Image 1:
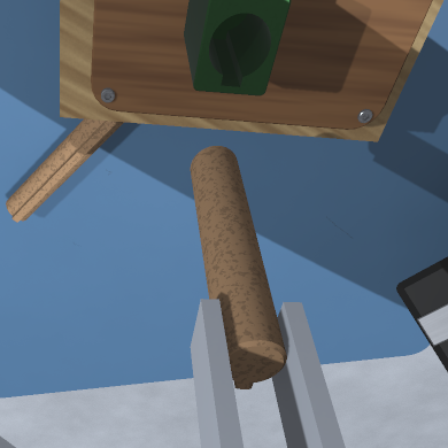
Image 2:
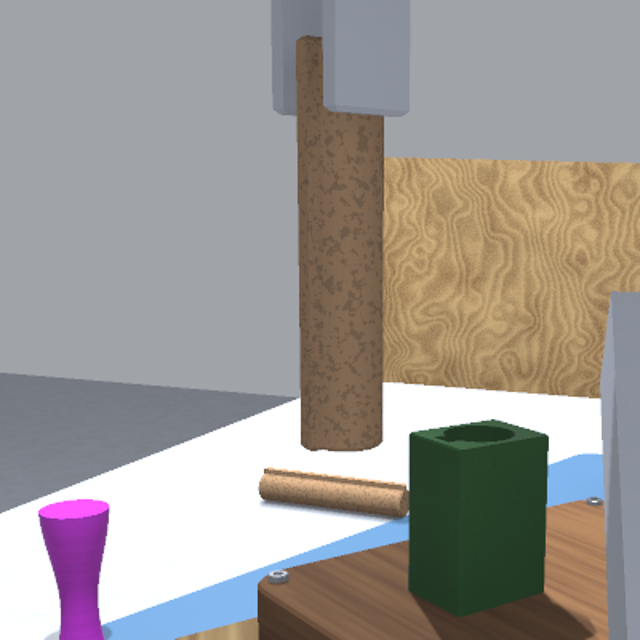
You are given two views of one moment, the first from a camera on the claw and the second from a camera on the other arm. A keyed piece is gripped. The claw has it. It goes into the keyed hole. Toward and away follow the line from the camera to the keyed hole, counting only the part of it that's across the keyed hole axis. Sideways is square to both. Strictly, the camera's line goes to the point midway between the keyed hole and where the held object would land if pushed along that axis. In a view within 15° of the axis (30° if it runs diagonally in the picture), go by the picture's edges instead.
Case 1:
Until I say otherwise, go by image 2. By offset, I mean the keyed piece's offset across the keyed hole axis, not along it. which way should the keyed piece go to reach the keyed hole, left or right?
right
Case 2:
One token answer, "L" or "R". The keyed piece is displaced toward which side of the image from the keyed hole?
L
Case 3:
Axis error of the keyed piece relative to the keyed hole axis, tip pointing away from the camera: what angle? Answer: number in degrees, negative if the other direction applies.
0
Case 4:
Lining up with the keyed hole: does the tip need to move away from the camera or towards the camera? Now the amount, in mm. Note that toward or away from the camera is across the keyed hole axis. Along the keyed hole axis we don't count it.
Away, 17.1 mm
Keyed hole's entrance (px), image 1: (239, 46)
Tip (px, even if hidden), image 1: (213, 165)
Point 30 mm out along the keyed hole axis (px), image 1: (260, 107)
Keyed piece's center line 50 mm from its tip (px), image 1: (238, 291)
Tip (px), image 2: (347, 444)
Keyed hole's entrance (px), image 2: (479, 433)
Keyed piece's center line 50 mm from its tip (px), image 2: (346, 163)
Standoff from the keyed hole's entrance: 2.0 mm
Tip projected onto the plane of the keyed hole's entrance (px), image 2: (347, 454)
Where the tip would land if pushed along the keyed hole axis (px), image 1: (212, 161)
